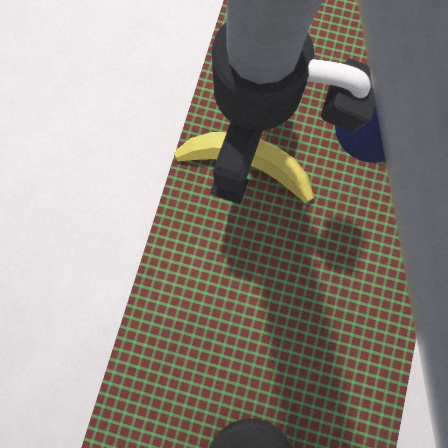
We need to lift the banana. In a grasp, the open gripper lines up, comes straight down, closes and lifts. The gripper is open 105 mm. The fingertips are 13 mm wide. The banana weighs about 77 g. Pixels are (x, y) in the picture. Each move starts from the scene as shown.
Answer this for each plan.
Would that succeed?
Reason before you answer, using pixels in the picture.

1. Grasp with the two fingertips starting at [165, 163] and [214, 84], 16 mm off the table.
Way in: clear.
The fingers overlap it by 1 mm from their tips.
They meet a corner or a slope.
That's too steep for friction to hold.
Answer: No

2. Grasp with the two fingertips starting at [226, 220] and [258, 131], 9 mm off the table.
Way in: clear.
The fingers overlap it by 19 mm from their tips.
Width at the pads: 32 mm
Once gripped, the pads press on it head-on.
Weight: about 77 g
Center of mass: [248, 156], 7 mm horizontally from the middle of where it's gripped
The pads can hold that.
Answer: Yes

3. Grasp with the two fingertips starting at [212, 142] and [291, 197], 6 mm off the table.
Way in: a finger hits the banana at [212, 133].
Answer: No
